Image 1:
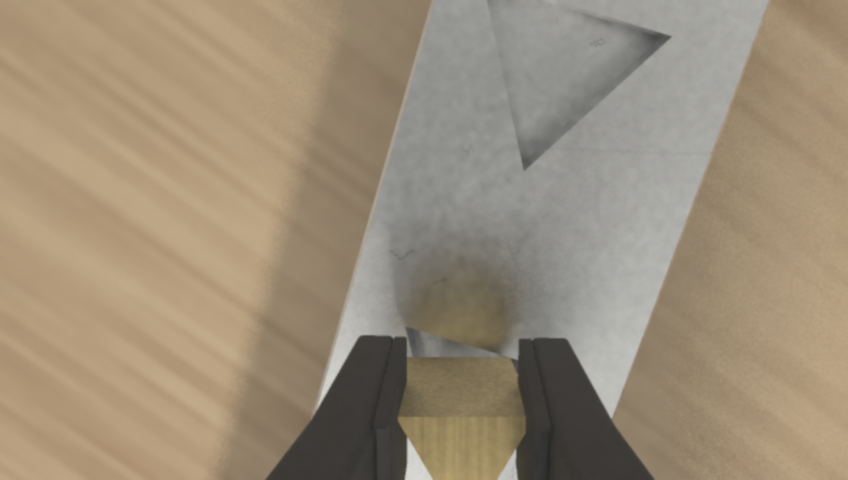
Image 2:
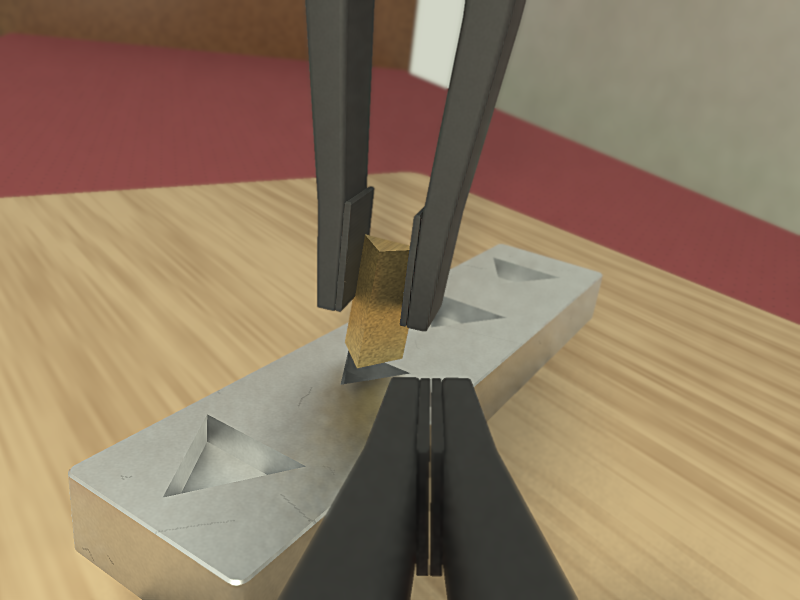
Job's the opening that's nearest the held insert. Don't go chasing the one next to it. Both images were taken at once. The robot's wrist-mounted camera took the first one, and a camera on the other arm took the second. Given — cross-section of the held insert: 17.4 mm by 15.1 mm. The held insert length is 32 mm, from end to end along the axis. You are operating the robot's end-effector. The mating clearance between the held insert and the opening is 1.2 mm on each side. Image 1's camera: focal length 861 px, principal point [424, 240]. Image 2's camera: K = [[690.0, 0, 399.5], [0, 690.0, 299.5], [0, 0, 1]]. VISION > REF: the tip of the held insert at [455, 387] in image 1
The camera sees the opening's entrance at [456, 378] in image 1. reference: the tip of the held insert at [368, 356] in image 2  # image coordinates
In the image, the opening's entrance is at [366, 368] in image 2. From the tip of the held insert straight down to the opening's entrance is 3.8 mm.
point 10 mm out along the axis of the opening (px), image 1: [455, 402]
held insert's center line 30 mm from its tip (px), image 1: [464, 450]
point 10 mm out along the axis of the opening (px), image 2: [370, 336]
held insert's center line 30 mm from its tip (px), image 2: [388, 252]
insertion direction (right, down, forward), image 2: [-0.12, 0.91, 0.40]
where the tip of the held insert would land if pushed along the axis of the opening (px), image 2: [366, 368]
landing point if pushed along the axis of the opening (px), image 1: [456, 378]
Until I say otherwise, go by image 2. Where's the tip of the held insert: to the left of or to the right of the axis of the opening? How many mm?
0 mm
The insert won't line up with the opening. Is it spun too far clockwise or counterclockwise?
It's spun 17° too far counterclockwise.
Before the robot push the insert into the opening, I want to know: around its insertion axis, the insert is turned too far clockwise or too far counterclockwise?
Too far counterclockwise
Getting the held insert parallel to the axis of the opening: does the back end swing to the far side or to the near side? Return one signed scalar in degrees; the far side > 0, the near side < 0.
-6
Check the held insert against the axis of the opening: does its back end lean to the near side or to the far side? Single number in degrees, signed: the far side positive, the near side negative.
+6
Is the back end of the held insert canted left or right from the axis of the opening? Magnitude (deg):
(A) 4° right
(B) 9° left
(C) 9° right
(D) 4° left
A
